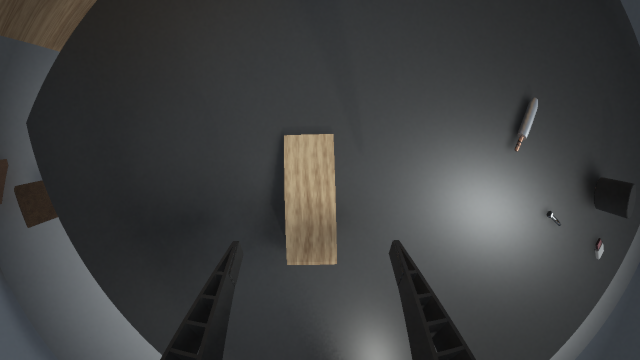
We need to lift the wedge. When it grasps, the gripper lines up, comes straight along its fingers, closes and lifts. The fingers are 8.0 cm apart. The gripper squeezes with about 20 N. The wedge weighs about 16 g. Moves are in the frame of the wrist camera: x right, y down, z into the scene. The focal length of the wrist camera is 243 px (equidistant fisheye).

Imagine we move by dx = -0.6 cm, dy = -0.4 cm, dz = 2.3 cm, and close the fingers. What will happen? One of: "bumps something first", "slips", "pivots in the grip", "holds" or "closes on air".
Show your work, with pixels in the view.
Open fingertips: [243, 232] and [371, 231]
Their height above the table: 1.1 cm
Way in: clear.
The fingers overlap it by 1.2 cm from their tips.
Width at the pads: 2.9 cm
Once gripped, the pads press on it head-on.
Weight: about 16 g
Center of mass: [310, 213]
The pads can hold that.
Answer: holds

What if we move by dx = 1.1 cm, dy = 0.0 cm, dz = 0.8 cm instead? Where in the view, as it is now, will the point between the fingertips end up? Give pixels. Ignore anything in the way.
[337, 245]

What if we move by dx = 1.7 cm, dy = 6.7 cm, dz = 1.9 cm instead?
[341, 331]

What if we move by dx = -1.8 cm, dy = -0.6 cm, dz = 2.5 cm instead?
[287, 229]

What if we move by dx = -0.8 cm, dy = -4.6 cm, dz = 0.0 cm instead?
[300, 161]

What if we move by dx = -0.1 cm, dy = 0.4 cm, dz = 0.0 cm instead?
[313, 257]
